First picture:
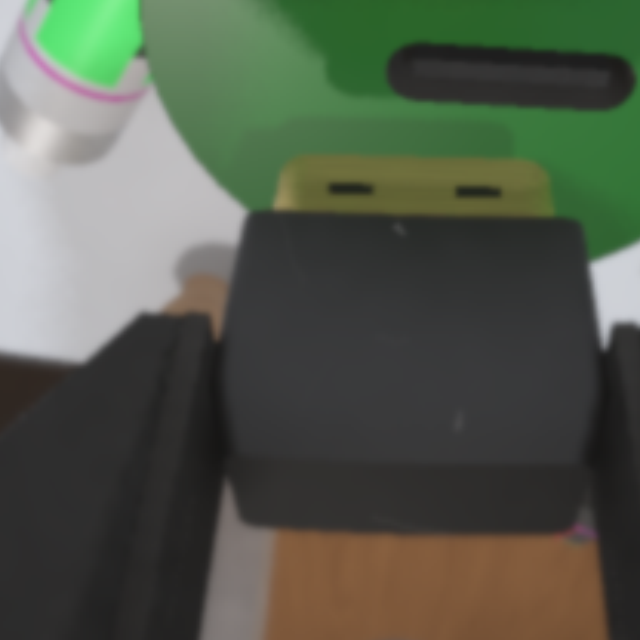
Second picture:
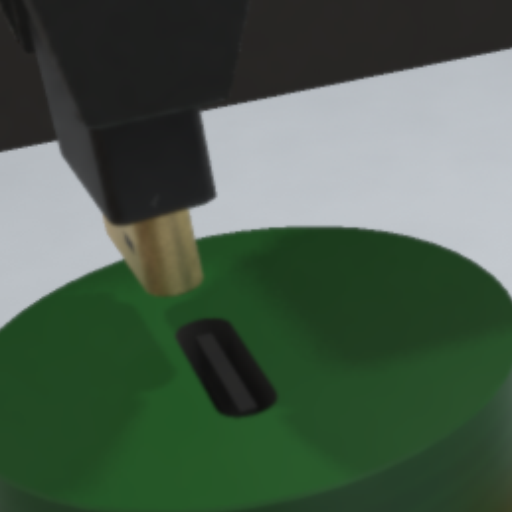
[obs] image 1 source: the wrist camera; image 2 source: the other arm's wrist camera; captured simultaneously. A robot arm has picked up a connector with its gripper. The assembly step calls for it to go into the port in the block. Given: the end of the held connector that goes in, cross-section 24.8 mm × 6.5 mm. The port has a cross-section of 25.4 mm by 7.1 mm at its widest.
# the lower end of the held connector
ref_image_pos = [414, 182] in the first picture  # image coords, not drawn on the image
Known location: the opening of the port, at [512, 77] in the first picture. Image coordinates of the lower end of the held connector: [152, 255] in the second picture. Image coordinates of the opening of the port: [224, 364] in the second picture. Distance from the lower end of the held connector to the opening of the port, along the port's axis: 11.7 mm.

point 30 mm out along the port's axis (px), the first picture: [539, 300]
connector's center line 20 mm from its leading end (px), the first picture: [410, 354]
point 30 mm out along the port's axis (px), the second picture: [182, 126]
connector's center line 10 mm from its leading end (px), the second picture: [135, 178]
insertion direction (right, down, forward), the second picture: [0.06, 0.90, 0.43]
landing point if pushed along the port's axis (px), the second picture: [169, 340]
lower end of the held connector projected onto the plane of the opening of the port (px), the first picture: [416, 108]

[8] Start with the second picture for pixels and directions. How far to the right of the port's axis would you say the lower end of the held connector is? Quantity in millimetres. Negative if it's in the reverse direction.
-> -5.8

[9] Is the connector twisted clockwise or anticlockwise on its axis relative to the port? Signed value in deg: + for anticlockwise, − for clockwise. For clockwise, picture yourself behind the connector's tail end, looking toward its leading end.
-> 2

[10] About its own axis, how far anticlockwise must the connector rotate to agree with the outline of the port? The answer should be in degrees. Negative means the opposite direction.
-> -2

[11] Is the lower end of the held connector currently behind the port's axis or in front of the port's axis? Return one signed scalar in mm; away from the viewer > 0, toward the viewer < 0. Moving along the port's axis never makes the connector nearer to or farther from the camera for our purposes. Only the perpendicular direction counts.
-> 8.5

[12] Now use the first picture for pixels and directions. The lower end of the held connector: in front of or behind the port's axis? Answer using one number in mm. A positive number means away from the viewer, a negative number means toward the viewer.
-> 3.1

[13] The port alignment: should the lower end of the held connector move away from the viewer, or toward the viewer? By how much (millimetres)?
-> 3.1 mm toward
